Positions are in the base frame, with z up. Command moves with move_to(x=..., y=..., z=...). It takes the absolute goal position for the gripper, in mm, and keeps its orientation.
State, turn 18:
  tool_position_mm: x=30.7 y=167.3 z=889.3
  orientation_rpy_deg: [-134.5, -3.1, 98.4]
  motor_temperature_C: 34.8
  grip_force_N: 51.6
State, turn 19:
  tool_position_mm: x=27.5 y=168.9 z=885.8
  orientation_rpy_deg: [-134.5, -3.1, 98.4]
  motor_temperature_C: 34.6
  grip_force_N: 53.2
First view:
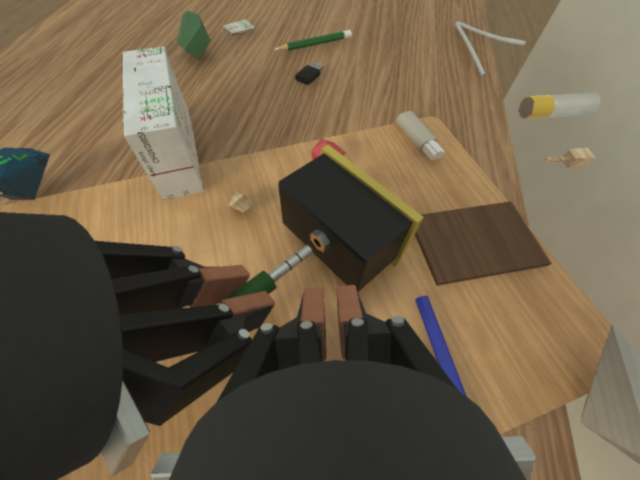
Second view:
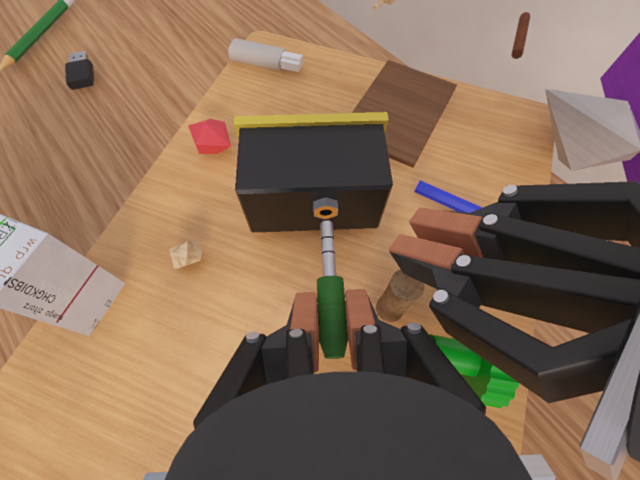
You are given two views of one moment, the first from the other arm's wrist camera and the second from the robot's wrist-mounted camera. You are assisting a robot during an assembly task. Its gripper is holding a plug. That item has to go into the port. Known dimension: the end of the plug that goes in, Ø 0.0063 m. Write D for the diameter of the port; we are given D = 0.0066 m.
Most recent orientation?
[-134.5, -3.1, 98.4]

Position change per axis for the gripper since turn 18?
x=-3.2 y=1.6 z=-3.5

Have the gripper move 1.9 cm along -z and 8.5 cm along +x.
move_to(x=112.5, y=168.9, z=866.8)
